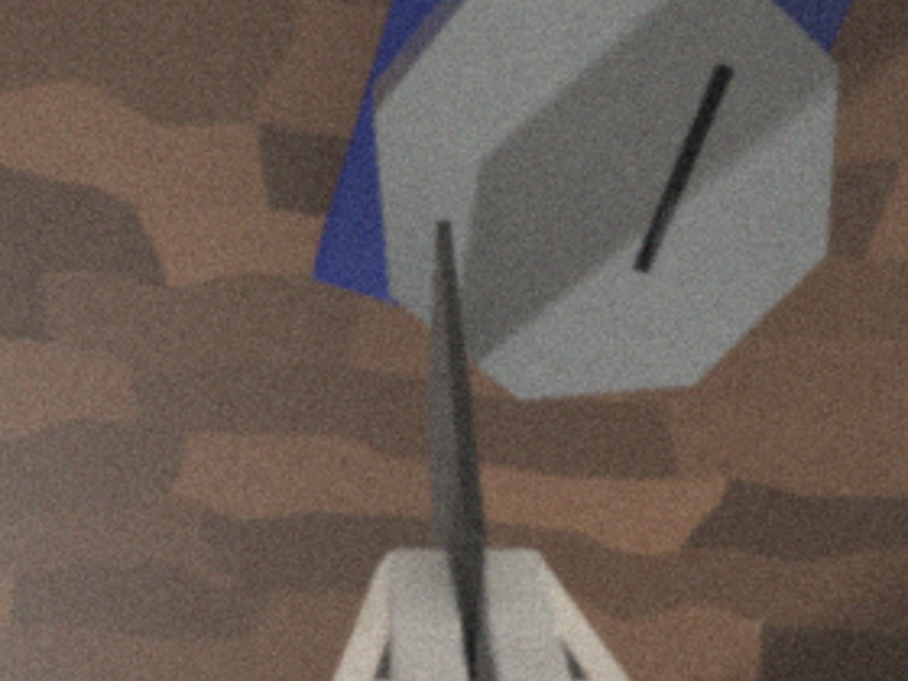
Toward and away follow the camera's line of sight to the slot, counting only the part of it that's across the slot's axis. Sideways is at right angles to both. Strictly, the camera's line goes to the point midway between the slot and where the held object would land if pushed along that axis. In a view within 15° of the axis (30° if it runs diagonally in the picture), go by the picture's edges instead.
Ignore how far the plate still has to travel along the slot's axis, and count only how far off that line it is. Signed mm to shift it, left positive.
-41.1 mm
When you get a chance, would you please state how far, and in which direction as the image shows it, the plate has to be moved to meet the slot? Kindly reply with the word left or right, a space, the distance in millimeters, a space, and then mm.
right 41.1 mm
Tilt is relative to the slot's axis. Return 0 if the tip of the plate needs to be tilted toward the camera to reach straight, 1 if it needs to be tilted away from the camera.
1
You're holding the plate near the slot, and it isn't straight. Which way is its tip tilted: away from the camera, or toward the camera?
toward
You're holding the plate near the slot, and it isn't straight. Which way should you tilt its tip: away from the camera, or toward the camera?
away
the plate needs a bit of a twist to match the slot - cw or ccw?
cw
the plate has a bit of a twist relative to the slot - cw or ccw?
ccw
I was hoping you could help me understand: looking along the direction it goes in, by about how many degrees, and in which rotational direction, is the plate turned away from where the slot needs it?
16° counterclockwise
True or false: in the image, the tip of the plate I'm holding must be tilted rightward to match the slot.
False
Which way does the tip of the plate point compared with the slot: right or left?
Right
